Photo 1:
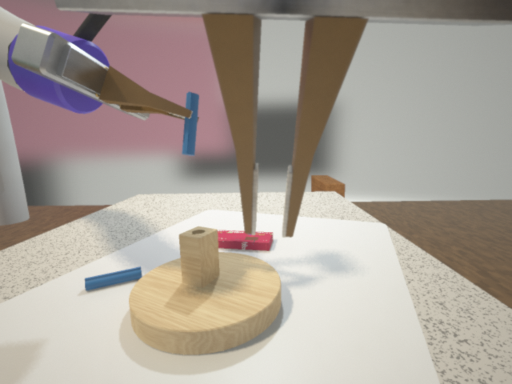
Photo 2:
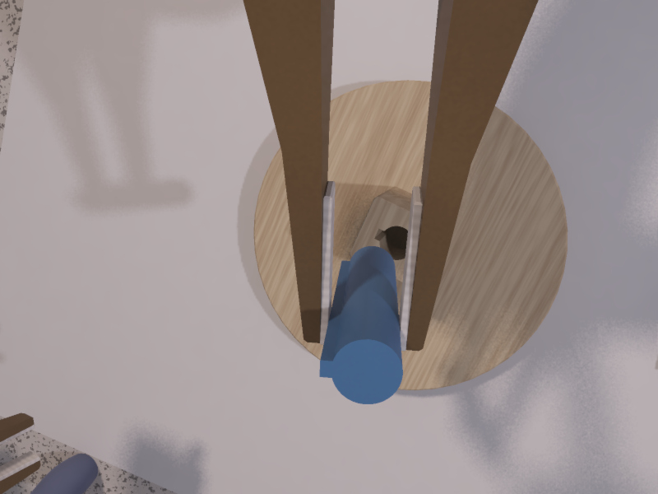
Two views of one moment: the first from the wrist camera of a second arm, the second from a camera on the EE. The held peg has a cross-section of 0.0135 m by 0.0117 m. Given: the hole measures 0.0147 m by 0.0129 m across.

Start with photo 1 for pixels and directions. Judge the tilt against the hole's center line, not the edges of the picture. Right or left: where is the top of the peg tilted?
right
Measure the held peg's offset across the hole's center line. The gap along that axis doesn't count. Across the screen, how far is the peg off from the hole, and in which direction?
5 mm to the left
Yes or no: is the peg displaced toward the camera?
No
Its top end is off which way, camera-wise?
Away from the camera.
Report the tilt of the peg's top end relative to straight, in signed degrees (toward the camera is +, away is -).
-7.0°
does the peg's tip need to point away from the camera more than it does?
yes
